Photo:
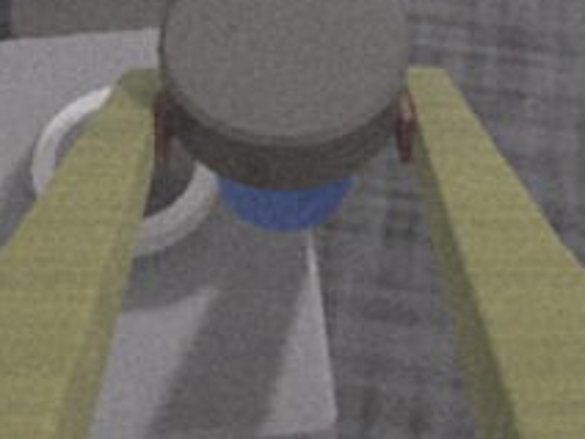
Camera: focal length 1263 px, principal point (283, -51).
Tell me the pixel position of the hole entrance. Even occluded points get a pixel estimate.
(125, 159)
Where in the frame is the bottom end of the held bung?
(283, 173)
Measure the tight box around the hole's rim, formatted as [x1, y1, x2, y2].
[53, 101, 197, 223]
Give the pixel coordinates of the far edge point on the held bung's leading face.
(276, 119)
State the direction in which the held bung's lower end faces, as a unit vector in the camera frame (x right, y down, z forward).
[0.00, 0.68, 0.73]
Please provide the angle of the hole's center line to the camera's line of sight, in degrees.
34
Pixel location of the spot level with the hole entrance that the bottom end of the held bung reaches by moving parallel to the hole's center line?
(283, 231)
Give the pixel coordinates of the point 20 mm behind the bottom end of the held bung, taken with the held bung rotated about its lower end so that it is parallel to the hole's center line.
(283, 93)
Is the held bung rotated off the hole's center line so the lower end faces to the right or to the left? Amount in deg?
0 degrees
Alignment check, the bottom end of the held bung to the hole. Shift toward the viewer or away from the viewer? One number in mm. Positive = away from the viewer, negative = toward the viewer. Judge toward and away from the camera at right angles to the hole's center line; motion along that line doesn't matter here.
+16.5
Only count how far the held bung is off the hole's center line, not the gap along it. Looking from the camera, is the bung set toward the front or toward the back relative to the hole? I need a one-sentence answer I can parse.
It is set toward the front.
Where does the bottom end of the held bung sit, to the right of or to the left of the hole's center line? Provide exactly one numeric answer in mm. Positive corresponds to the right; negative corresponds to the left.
+24.5
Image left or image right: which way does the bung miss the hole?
Image right
